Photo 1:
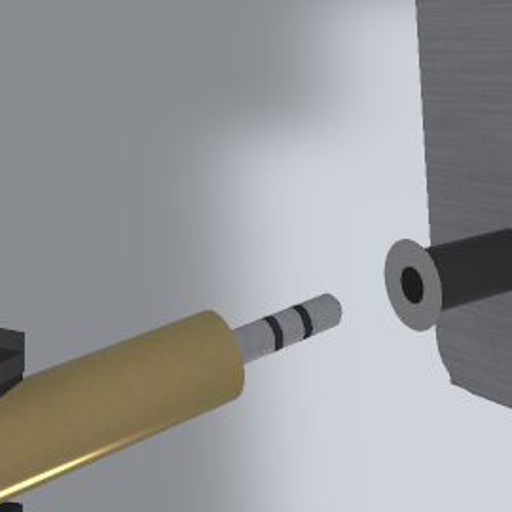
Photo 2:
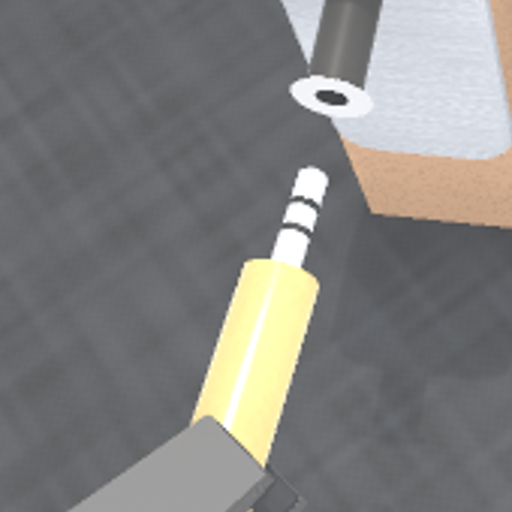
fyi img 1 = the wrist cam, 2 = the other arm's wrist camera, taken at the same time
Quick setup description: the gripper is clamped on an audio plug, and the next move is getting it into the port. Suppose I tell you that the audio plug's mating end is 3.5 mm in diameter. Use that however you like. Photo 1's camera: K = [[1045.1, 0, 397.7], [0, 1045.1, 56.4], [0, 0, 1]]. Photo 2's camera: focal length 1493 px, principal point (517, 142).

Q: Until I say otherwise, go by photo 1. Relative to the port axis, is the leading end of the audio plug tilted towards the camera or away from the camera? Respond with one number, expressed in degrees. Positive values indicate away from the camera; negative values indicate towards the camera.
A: 1
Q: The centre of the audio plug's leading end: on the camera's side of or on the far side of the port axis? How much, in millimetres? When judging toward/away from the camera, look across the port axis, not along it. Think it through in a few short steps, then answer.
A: Photo 1: leading end at (334, 307), port at (412, 285)
Photo 2: leading end at (314, 172), port at (331, 97)
Let g be the gap along the axis, d the offset away from photo 1's camera, and s the offset downward in photo 1
s ≈ 0.2 mm
In photo 1 it looks 8.4 mm out along the axis: 0.81 g + 0.58 d = 8.4
In photo 2 it looks 9.1 mm out along the axis: 0.9 g - 0.25 d - 0.36 s = 9.1
Solving: g = 10.2 mm, d = 0.2 mm
Final answer: 0.2 mm to the far side
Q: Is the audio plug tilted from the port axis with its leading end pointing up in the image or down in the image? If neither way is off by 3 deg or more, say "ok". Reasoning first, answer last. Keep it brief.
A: Leading end at (334, 307)
30 mm back along its center line: (58, 420)
If it were straight, that would be at (47, 384)
The difference has a component of 37.1 px down in the image
At about 11.95 px/mm, that's 37.1 / 11.95 = 3.1 mm
Its tail end leans asin(3.1 / 30) = 6° that way, so its leading end points up in the image
Final answer: Up
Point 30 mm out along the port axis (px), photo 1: (158, 352)
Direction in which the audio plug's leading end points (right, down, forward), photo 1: [0.75, -0.17, 0.64]
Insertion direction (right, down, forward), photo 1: [0.79, -0.08, 0.60]
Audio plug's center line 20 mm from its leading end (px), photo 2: (266, 325)
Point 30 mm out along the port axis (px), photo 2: (279, 331)
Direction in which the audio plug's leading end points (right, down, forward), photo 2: [0.20, -0.84, 0.50]
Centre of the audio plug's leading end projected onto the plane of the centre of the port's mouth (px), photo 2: (331, 96)
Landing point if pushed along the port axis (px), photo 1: (412, 287)
